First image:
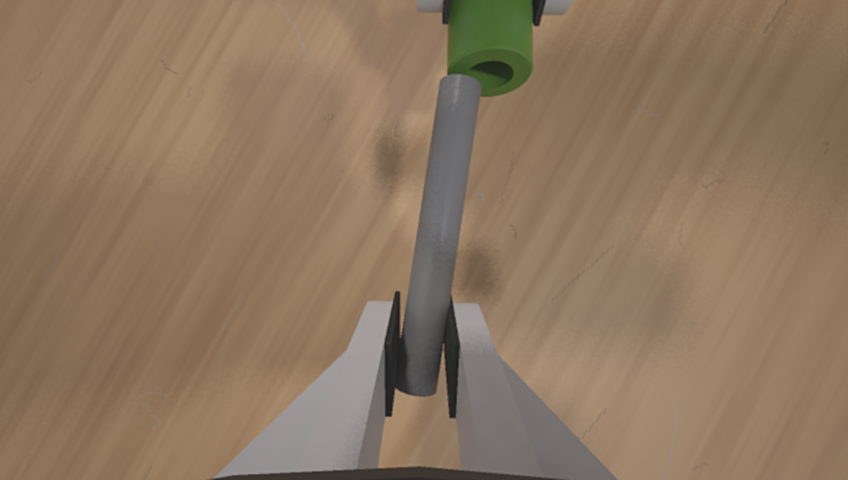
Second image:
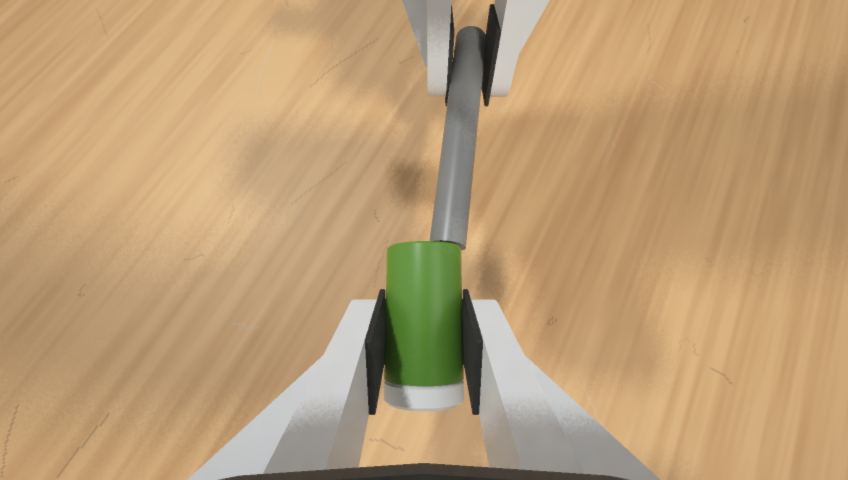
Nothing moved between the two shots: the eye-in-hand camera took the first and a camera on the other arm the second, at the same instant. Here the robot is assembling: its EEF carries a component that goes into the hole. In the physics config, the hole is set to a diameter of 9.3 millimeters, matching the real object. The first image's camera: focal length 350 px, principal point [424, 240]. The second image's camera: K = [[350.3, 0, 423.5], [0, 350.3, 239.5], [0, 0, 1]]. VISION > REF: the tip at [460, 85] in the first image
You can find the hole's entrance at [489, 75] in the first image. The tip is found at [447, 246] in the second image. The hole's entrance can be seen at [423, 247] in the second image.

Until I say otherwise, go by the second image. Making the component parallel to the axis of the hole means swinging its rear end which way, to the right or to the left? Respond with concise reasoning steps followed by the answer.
Tip at [447, 246]
50 mm back along its center line: [467, 68]
If it were straight, that would be at [444, 53]
The difference has a component of 23.8 px to the right
At about 3.82 px/mm, that's 23.8 / 3.82 = 6.2 mm
Its rear end leans asin(6.2 / 50) = 7° that way, so its tip points to the left
Answer: Left
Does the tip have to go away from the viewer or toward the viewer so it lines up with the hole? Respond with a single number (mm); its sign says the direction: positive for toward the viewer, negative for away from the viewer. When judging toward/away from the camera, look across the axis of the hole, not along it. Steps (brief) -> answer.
The second image: tip at [447, 246], hole at [423, 247]
The first image: tip at [460, 85], hole at [489, 75]
Let g be the gap along the axis, d the offset away from the second image's camera, and s the offset to the right in the second image
s ≈ 5.3 mm
In the second image it looks 0.4 mm out along the axis: 0.98 g - 0.18 d + 0.01 s = 0.4
In the first image it looks 1.3 mm out along the axis: 0.85 g + 0.52 d - 0.12 s = 1.3
Solving: g = 0.8 mm, d = 2.4 mm
Answer: 2.4
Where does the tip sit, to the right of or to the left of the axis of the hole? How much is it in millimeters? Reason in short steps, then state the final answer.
Tip at [447, 246], hole at [423, 247]
Gap along the axis ≈ 0.8 mm
Pushed straight in, it lands at [447, 249]
Its miss has a component of 23.4 px to the right
Scale that way ≈ 4.46 px/mm
Offset = 23.4 / 4.46 = 5.2 mm
Answer: 5.2 mm right
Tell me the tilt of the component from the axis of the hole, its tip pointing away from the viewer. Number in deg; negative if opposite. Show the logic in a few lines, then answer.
Tip at [447, 246]
50 mm back along its center line: [467, 68]
If it were straight, that would be at [444, 53]
The difference has a component of 13.2 px away from the viewer
At about 2.66 px/mm, that's 13.2 / 2.66 = 5.0 mm
Its rear end leans asin(5.0 / 50) = 6° that way, so its tip points toward the viewer
Answer: -6
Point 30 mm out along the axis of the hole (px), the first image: [489, 228]
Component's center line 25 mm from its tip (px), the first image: [441, 209]
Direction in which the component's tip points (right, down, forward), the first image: [0.15, -0.99, 0.03]
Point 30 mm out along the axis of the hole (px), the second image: [423, 124]
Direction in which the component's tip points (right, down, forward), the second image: [-0.13, 0.95, -0.29]
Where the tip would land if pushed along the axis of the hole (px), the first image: [460, 81]
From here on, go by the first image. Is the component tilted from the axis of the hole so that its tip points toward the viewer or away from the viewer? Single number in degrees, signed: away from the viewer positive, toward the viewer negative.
-4
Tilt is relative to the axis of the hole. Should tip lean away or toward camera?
away
